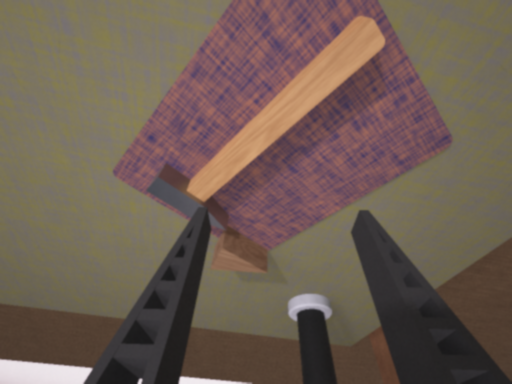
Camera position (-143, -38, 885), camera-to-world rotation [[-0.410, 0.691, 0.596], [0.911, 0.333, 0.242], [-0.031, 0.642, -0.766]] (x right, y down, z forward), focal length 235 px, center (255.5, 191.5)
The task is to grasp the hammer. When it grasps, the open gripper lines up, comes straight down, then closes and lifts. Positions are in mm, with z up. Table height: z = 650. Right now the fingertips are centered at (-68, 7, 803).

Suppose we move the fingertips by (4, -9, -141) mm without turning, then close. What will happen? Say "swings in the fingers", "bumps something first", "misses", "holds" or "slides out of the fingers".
bumps something first

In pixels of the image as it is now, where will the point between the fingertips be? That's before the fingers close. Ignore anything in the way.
(263, 112)
